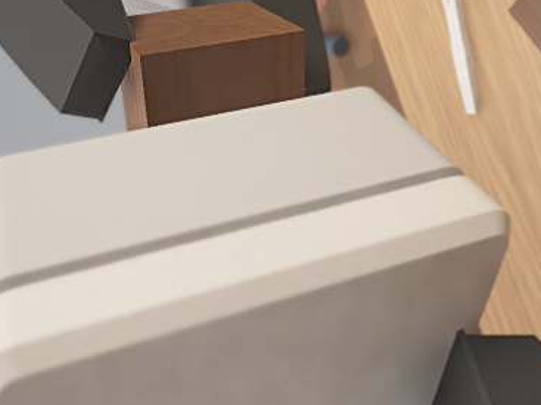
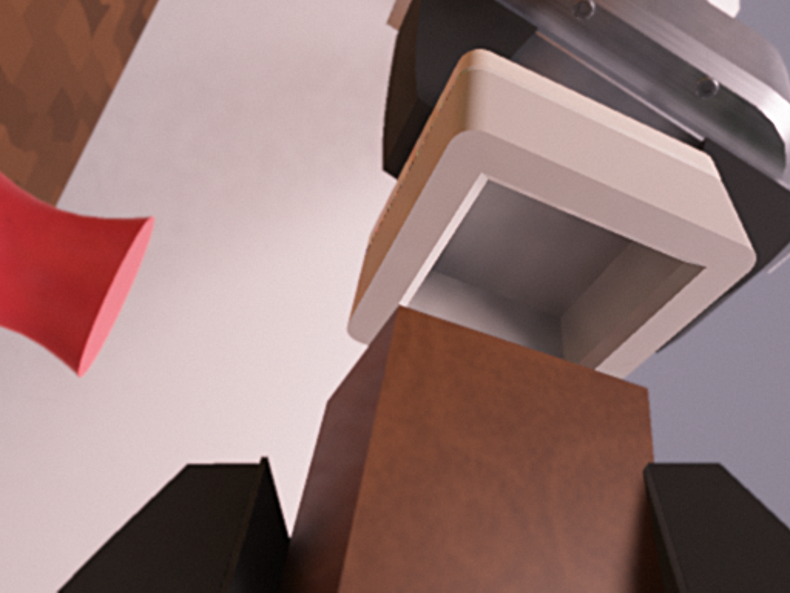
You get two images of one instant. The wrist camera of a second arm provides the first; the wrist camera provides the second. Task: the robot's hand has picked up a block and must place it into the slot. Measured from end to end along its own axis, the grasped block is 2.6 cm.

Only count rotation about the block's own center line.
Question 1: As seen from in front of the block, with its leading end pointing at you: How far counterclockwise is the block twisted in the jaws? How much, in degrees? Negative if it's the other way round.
24
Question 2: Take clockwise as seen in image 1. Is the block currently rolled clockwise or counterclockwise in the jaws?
Counterclockwise
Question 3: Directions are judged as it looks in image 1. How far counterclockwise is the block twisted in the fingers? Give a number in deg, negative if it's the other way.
24
